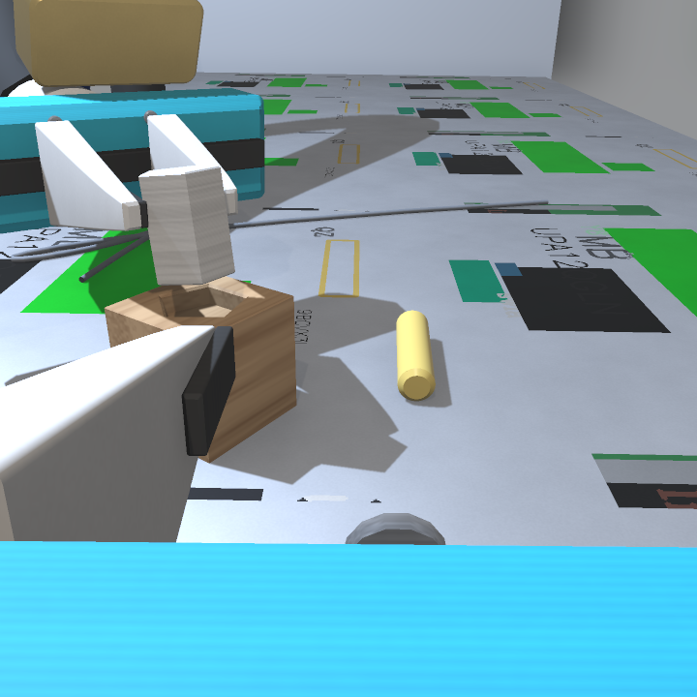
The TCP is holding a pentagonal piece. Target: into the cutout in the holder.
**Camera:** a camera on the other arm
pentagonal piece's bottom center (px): [195, 276]
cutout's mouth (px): [201, 301]
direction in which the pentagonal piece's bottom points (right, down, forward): [0.08, 0.94, 0.34]
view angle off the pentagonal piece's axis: 77°
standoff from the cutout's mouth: 10.5 mm
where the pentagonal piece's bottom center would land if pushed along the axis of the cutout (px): [198, 307]
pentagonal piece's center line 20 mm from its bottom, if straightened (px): [189, 214]

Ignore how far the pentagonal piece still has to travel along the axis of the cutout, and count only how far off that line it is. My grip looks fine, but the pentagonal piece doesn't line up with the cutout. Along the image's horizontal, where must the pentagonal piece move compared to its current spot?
To the right of it.

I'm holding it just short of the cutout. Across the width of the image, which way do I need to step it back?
To the right.

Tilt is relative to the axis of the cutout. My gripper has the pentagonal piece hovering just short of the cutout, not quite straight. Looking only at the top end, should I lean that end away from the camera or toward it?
Toward the camera.

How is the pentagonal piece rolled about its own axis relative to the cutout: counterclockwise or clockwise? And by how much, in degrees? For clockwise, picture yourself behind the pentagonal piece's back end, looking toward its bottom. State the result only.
clockwise, 15°

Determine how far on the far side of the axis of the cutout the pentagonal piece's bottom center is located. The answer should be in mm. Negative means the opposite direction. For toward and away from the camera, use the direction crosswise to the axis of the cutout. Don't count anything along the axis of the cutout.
-5.4

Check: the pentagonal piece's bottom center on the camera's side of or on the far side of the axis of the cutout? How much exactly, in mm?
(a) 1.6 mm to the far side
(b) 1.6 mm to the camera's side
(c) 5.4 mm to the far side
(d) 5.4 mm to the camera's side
d

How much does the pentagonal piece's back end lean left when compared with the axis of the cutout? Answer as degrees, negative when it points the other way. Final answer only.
4
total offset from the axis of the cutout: 5.5 mm
